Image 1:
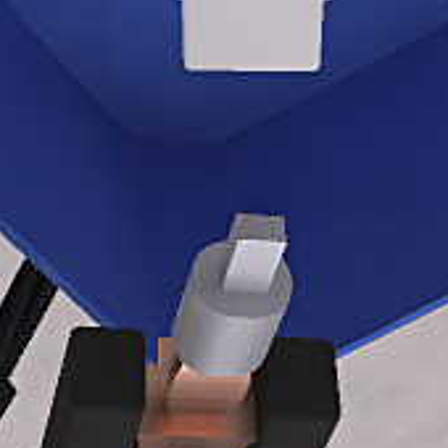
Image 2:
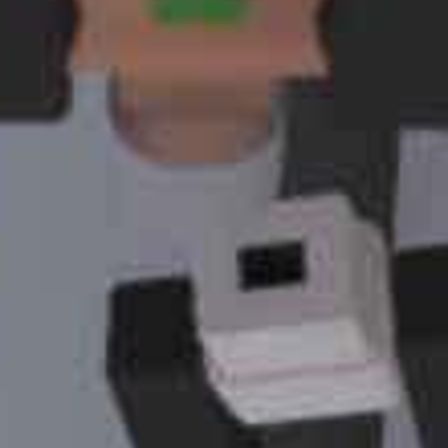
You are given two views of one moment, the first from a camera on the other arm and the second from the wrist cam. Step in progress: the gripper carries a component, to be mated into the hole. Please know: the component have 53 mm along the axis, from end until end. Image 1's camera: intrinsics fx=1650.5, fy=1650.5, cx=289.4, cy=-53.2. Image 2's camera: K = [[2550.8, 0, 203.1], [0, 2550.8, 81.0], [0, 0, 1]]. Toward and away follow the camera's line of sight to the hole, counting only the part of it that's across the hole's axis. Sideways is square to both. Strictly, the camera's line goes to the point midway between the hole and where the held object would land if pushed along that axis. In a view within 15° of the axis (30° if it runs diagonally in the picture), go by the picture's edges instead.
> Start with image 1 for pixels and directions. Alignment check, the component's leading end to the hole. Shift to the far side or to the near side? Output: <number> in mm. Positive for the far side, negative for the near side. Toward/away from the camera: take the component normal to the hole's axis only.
4.8

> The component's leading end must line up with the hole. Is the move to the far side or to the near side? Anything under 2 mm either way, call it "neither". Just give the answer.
Far side
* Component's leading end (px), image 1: [261, 228]
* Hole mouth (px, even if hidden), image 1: [252, 30]
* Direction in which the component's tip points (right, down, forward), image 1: [0.23, -0.69, -0.69]
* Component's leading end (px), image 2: [195, 218]
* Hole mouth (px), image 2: [271, 265]
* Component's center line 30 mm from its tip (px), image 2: [197, 60]
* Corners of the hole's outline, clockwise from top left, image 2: [237, 248], [303, 240], [306, 283], [240, 291]
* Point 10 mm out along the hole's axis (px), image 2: [251, 230]
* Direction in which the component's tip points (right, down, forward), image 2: [-0.01, 0.39, 0.92]
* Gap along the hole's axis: 28.1 mm
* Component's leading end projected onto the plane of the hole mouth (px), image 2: [260, 320]
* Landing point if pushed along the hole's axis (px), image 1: [264, 64]

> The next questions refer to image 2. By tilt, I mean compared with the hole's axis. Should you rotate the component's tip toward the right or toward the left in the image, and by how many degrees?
Toward the right, 11°
